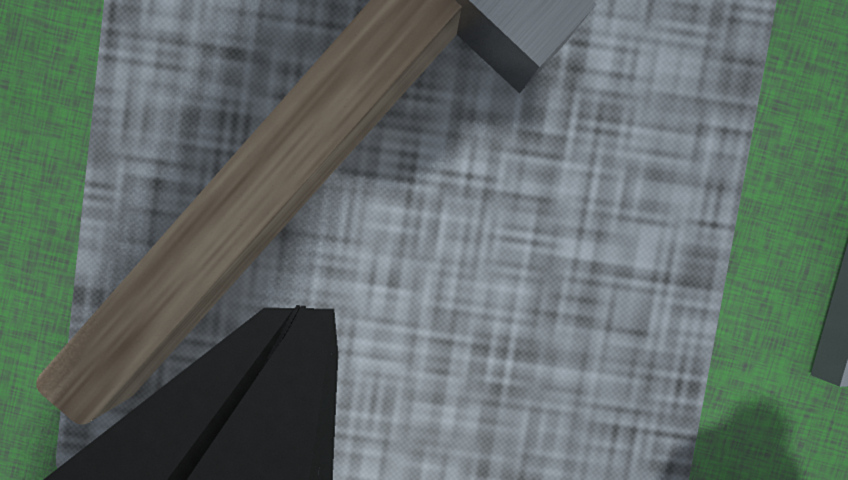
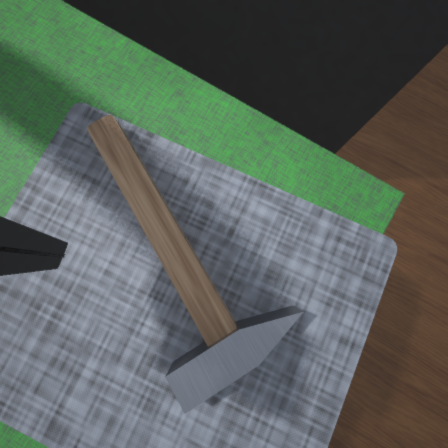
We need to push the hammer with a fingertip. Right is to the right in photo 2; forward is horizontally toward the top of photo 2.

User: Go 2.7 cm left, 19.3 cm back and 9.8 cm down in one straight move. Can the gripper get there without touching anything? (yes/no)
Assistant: no
